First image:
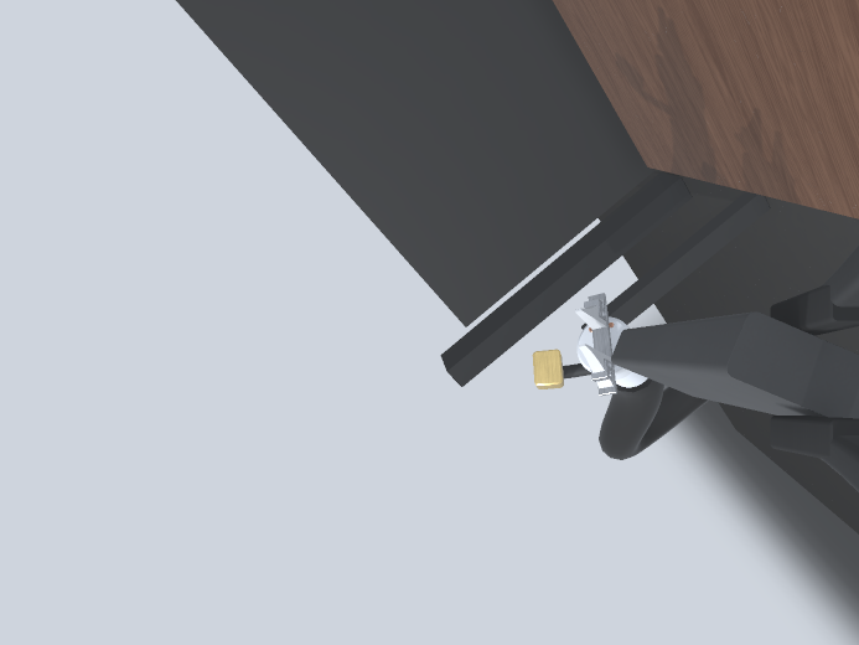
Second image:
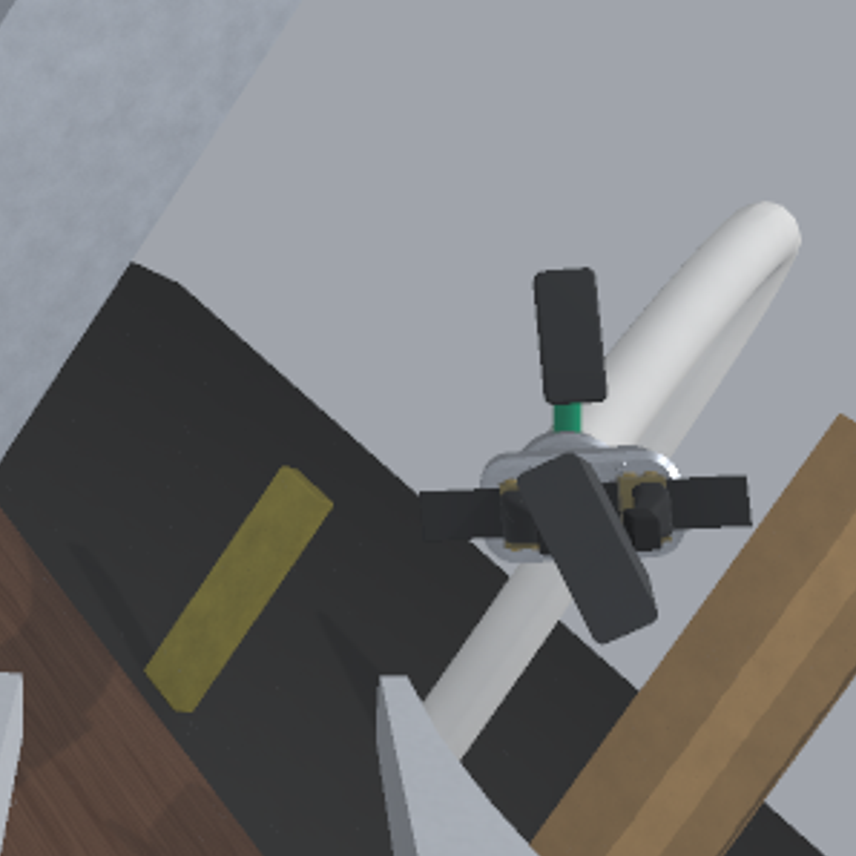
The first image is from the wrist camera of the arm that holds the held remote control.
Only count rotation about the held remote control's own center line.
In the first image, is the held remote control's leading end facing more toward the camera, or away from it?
Away
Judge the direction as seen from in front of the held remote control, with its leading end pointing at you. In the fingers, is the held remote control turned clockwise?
No
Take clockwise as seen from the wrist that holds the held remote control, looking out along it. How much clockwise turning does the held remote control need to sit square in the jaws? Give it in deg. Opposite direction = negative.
-22
